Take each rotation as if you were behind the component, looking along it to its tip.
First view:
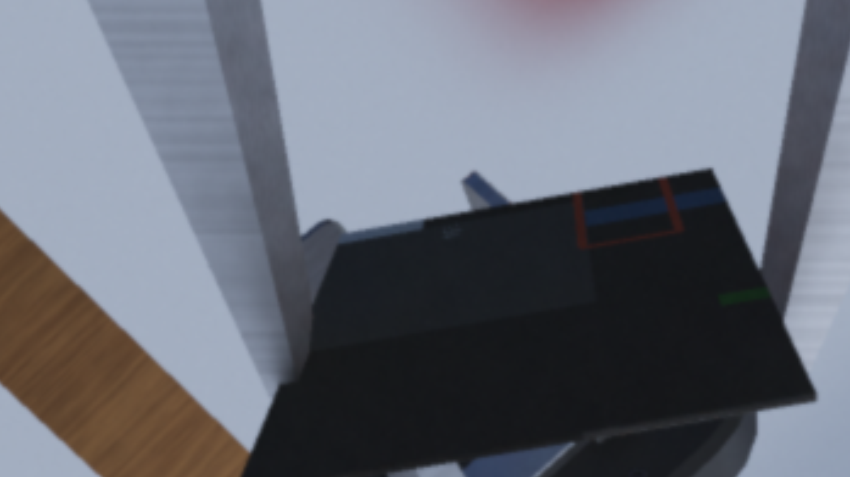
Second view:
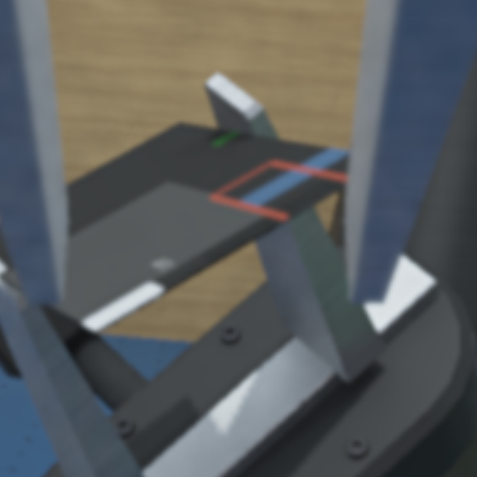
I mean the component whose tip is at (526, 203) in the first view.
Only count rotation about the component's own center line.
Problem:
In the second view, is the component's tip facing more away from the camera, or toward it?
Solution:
toward

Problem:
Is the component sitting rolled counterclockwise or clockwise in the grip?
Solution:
counterclockwise

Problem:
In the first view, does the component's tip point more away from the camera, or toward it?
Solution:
away
